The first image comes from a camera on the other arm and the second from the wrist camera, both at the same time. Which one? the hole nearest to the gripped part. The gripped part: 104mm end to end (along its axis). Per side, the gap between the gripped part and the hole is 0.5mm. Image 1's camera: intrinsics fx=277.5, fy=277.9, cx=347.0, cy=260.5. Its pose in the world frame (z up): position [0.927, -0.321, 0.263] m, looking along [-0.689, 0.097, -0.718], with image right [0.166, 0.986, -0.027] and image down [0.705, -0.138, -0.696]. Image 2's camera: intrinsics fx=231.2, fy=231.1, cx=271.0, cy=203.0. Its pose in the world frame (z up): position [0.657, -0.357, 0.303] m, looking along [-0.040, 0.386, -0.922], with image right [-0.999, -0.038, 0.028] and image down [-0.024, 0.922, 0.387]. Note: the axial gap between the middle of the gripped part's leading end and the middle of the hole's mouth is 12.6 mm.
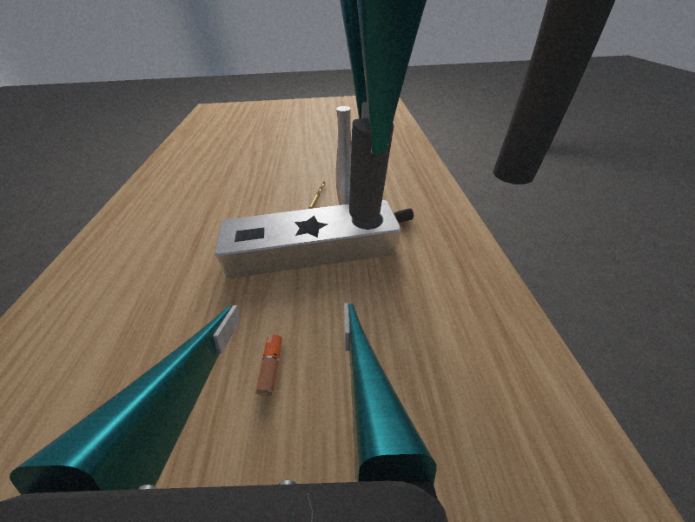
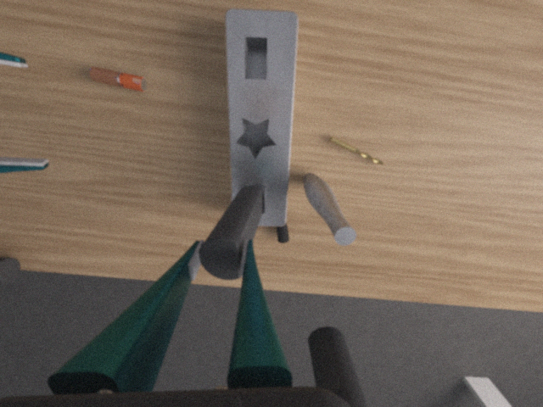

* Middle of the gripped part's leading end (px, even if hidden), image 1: x=364, y=212
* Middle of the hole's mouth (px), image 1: x=367, y=219
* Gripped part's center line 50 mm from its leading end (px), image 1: x=368, y=175
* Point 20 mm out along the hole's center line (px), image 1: x=367, y=205
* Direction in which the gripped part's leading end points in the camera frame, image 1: [-0.02, 0.59, 0.80]
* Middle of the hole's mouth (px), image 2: x=255, y=199
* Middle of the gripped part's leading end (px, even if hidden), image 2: x=252, y=200
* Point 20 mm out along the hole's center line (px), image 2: x=254, y=206
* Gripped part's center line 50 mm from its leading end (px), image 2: x=242, y=222
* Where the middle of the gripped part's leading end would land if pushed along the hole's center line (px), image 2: x=253, y=196
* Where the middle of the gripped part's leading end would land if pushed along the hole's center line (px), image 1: x=364, y=220
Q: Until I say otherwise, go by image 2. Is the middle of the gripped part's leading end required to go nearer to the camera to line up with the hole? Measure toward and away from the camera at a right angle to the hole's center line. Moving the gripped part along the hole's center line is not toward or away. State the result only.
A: No
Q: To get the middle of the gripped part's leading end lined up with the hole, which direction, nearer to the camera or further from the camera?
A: Further
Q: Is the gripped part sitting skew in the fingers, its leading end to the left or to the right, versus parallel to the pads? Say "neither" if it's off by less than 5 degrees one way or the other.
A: Right
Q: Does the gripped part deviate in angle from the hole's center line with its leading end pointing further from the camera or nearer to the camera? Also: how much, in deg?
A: Nearer, 2 degrees
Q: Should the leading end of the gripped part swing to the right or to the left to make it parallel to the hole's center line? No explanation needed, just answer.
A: Left
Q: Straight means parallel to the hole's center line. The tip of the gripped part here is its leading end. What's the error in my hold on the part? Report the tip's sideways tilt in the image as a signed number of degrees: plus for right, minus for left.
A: 8°
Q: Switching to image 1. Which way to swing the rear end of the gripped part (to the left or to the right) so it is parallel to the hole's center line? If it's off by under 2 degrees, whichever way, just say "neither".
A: Left
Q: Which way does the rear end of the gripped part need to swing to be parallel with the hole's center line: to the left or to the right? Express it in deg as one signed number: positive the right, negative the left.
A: -3
